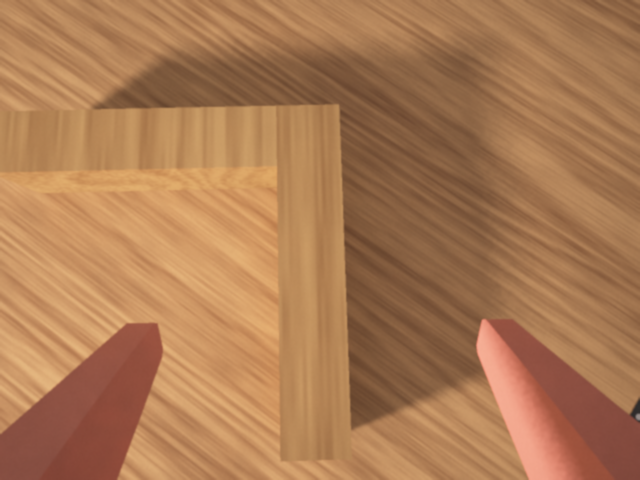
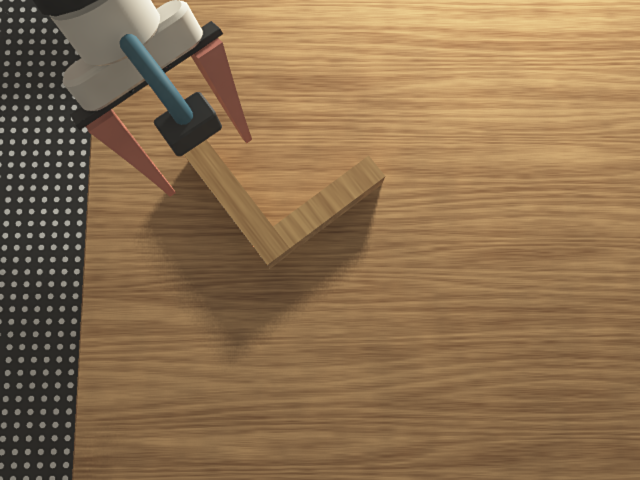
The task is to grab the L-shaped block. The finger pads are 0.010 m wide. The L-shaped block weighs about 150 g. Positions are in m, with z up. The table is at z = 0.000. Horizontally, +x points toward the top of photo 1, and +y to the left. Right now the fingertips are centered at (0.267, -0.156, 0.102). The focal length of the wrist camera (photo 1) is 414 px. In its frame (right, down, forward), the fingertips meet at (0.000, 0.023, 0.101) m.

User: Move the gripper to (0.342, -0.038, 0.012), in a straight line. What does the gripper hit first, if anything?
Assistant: The L-shaped block

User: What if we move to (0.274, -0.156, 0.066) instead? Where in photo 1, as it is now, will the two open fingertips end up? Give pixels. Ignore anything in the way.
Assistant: (201, 307) and (435, 304)
